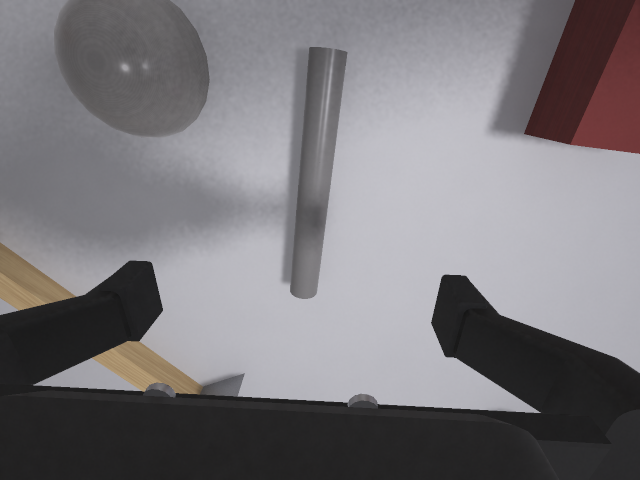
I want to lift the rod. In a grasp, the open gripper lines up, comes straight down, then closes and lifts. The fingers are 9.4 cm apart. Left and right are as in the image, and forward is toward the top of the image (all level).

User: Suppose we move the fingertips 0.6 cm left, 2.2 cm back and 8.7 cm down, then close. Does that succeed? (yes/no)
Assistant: yes
